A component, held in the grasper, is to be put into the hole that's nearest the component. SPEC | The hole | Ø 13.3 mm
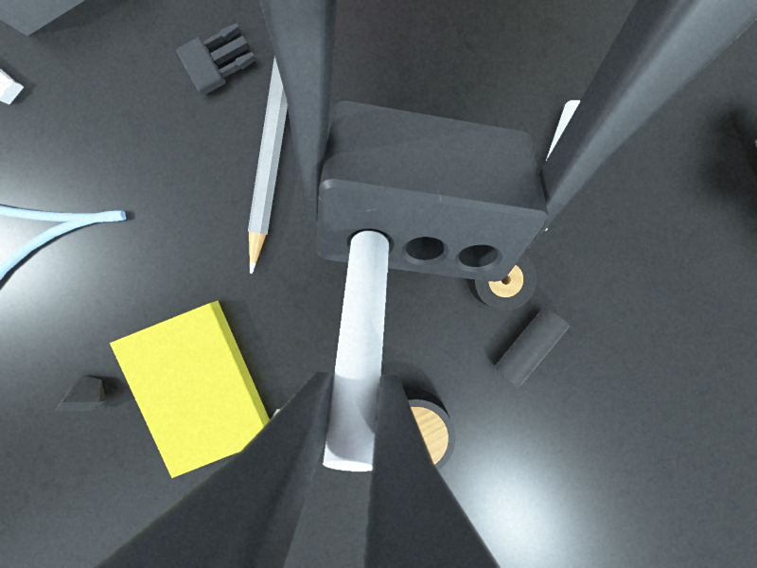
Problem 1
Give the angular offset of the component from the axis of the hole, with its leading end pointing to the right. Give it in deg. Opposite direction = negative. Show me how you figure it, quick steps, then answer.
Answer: Leading end at [370, 241]
50 mm back along its center line: [356, 389]
If it were straight, that would be at [358, 389]
The difference has a component of 2.3 px to the left
At about 3.75 px/mm, that's 2.3 / 3.75 = 0.6 mm
Its rear end leans asin(0.6 / 50) = 1° that way, so its leading end points to the right
So: 1
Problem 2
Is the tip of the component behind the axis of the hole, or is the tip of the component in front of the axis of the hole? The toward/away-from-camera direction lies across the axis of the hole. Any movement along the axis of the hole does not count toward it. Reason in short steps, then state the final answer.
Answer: Leading end at [370, 241], hole at [370, 244]
Gap along the axis ≈ 0.6 mm
Pushed straight in, it lands at [370, 240]
Its miss has a component of 3.6 px toward the viewer
Scale that way ≈ 1.87 px/mm
Offset = 3.6 / 1.87 = 1.9 mm
So: In front
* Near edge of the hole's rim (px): [371, 231]
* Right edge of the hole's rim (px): [390, 245]
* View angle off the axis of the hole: 52°
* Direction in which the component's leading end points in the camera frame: [0.06, -0.84, 0.54]
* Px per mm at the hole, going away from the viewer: 1.8
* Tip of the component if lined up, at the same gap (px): [370, 245]
